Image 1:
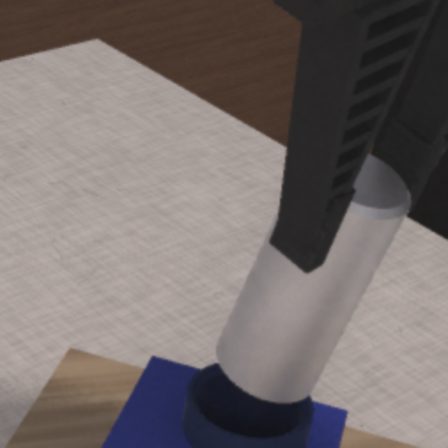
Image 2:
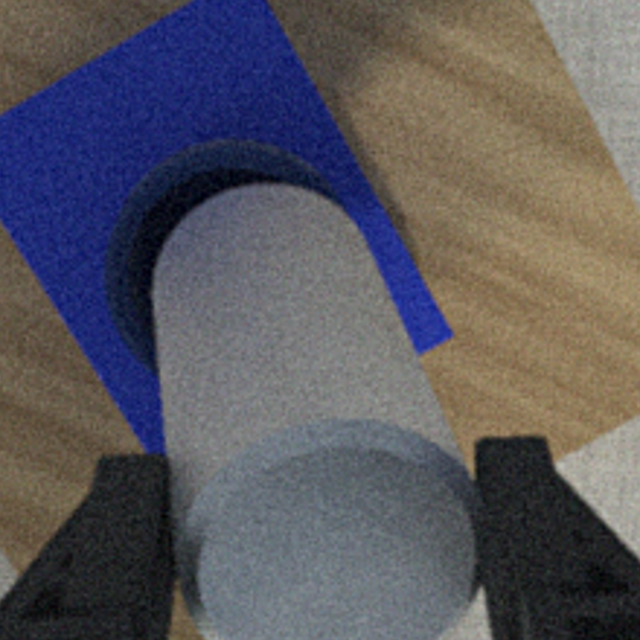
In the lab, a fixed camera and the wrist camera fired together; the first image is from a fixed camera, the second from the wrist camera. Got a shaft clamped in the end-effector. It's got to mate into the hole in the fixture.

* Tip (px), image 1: (263,368)
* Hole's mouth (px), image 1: (250,399)
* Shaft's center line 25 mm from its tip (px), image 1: (293,308)
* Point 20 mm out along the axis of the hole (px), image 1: (259,345)
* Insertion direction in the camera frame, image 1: [-0.08, 0.86, 0.50]
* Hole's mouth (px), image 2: (234,276)
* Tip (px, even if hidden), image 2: (264,285)
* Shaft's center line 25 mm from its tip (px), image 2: (283,359)
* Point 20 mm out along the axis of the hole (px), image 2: (234,302)
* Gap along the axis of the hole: 9.5 mm
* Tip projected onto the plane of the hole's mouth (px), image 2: (262,274)
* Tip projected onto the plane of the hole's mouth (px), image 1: (258,393)
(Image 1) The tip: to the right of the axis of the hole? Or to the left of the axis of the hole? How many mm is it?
Right, 2.2 mm
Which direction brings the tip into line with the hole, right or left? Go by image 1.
Left
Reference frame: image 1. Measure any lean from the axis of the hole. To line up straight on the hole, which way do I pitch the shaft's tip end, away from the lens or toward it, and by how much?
Toward the lens, 4°
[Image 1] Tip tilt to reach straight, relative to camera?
4° toward the camera.
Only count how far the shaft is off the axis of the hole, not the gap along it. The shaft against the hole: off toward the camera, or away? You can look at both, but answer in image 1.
away
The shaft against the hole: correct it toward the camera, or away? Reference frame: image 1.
toward the camera
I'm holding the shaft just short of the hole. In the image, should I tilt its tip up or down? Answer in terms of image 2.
Down
